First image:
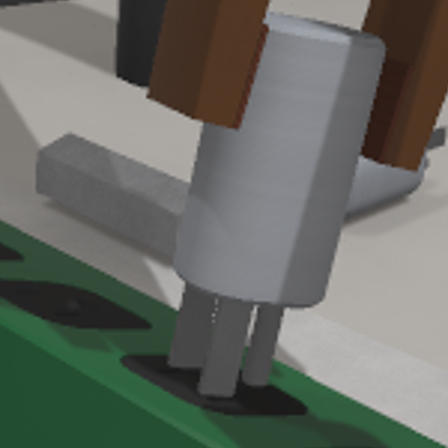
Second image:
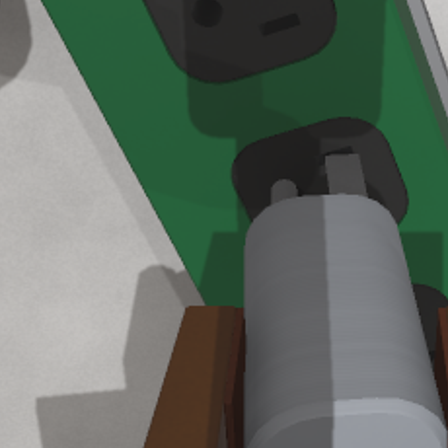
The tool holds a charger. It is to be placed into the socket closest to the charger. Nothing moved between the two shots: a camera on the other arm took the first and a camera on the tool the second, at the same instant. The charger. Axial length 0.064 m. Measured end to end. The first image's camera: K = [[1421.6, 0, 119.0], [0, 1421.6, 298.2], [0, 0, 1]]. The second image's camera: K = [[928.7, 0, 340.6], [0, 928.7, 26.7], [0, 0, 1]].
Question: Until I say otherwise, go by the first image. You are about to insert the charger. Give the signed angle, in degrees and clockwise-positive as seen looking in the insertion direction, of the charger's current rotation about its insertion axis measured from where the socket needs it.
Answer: +19.3°

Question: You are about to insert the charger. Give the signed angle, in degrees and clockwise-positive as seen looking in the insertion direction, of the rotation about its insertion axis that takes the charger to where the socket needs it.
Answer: -19.3°

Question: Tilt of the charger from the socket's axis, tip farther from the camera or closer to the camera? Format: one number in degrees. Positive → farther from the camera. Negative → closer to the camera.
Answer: 4.3

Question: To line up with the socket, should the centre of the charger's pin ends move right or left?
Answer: left

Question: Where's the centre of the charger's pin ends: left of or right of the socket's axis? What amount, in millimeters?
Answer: 1.6 mm right
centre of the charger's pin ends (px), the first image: [224, 382]
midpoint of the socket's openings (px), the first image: [214, 384]
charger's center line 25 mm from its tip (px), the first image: [255, 248]
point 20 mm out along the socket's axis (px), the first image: [246, 278]
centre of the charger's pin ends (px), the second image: [314, 186]
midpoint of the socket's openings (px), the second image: [320, 189]
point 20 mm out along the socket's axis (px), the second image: [318, 259]
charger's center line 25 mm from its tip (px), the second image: [325, 272]
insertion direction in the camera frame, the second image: [0.00, -0.44, 0.90]
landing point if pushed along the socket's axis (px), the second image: [315, 183]
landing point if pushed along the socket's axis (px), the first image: [223, 387]

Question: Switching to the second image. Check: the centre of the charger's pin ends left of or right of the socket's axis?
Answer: left

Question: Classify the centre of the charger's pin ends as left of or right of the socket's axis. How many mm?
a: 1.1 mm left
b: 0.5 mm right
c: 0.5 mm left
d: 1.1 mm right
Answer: a
